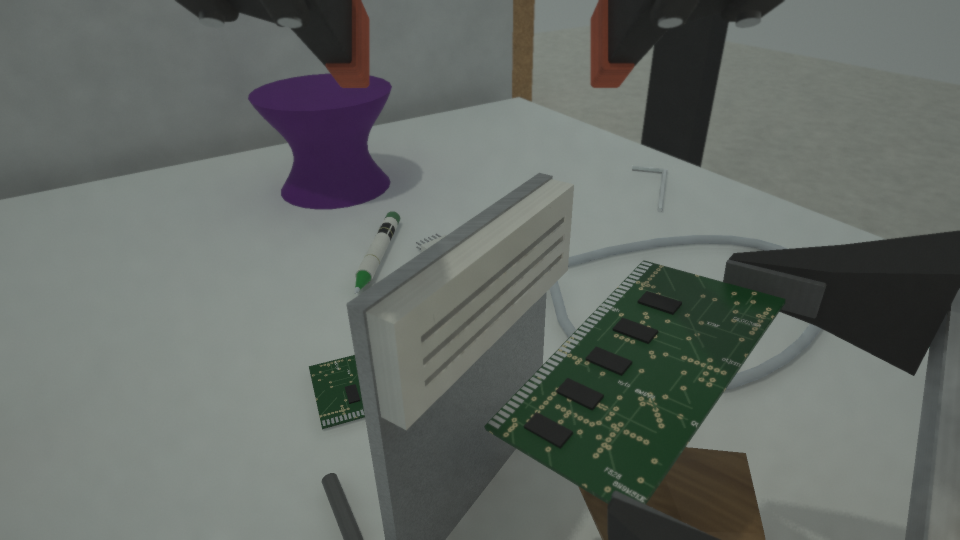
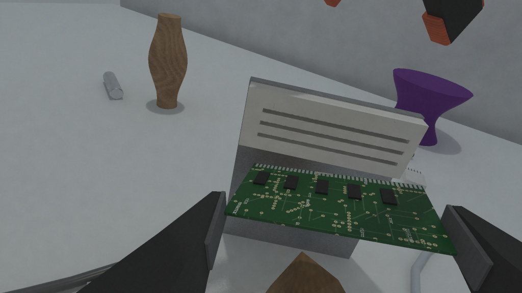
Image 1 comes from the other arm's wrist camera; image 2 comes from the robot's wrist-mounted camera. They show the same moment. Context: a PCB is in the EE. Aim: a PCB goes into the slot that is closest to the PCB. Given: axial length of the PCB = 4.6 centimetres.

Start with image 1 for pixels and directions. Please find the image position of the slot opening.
[504, 310]

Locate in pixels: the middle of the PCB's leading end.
[572, 335]

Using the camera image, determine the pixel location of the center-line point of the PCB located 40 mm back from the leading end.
[698, 386]

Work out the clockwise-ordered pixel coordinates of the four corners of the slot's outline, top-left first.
[428, 378], [561, 254], [561, 260], [428, 384]

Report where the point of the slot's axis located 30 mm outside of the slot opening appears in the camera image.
[590, 342]

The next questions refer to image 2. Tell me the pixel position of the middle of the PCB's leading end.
[333, 174]

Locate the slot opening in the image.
[327, 149]

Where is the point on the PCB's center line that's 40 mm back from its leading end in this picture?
[330, 222]

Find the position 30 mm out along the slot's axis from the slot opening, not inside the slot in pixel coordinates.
[334, 181]

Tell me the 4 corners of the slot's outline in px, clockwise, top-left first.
[260, 133], [396, 162], [394, 165], [259, 136]

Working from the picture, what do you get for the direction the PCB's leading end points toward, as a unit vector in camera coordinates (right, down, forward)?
[0.24, -0.35, 0.91]

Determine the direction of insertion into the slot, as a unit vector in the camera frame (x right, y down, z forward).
[0.09, -0.50, 0.86]

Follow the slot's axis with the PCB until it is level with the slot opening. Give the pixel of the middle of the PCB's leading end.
[328, 149]

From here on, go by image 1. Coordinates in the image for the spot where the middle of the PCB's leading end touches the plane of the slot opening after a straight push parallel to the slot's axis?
[504, 310]

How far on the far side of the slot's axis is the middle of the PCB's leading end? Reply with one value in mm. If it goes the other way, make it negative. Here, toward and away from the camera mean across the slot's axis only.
0.1

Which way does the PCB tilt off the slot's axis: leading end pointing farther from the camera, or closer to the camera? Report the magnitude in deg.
Farther, 12°

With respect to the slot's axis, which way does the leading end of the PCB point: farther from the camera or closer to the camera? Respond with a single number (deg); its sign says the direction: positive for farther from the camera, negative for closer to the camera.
12

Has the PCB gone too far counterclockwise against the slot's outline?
Yes

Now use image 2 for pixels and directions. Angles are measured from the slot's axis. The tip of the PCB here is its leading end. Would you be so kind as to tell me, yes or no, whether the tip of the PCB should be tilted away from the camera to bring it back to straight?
No

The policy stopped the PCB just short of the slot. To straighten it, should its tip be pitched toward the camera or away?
Its tip should be pitched toward the camera.
